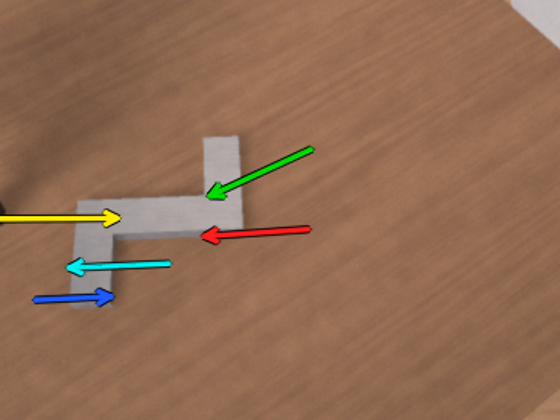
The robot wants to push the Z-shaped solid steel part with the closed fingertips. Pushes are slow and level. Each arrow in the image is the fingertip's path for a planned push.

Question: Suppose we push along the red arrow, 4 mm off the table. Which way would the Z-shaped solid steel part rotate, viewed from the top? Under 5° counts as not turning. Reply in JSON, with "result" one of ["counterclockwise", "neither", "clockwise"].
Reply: {"result": "clockwise"}
